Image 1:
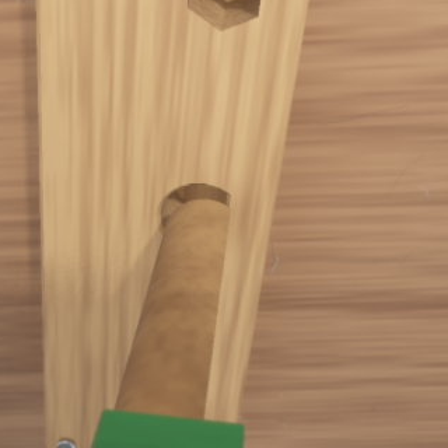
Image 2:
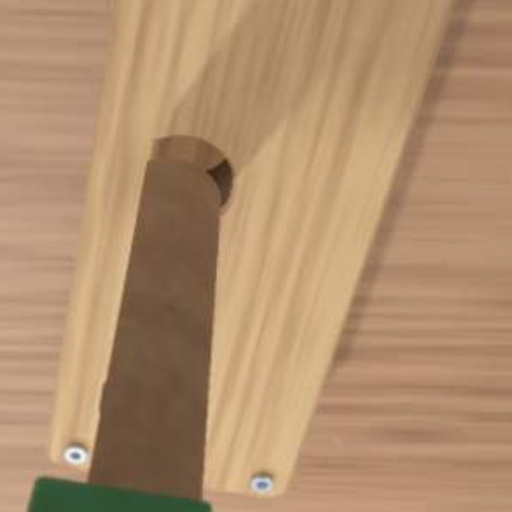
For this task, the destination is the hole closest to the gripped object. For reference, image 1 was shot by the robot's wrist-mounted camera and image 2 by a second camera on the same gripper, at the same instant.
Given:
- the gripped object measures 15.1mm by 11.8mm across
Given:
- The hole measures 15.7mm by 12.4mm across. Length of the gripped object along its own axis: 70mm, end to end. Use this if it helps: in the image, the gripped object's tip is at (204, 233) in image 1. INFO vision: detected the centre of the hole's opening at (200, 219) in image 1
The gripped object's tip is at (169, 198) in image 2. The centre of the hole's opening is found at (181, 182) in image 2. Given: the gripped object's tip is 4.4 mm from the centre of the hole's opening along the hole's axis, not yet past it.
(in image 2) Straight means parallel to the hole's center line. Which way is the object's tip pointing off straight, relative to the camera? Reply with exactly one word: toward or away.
toward
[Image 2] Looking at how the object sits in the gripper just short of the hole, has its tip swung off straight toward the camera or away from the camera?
Its tip has swung 5° toward the camera.
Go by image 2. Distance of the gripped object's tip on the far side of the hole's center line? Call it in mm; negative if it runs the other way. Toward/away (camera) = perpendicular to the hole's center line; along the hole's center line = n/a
0.2
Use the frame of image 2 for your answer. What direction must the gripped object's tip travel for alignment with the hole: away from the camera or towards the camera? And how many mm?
0.2 mm towards
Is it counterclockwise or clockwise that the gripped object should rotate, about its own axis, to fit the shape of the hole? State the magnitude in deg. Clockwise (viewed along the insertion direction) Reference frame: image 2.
0°
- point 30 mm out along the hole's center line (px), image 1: (179, 334)
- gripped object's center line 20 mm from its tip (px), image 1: (192, 299)
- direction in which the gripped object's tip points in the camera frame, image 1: [0.01, -0.39, 0.92]
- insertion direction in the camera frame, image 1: [0.02, -0.47, 0.88]
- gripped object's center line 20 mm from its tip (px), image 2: (155, 297)
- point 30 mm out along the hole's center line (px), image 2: (164, 317)
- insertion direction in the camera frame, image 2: [0.02, -0.47, 0.88]
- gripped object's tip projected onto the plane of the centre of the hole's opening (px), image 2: (172, 182)
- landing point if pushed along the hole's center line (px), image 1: (207, 219)
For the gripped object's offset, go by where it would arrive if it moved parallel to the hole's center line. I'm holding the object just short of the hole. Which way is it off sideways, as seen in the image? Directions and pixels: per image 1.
Right.
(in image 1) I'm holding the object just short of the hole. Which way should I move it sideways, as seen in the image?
Left.
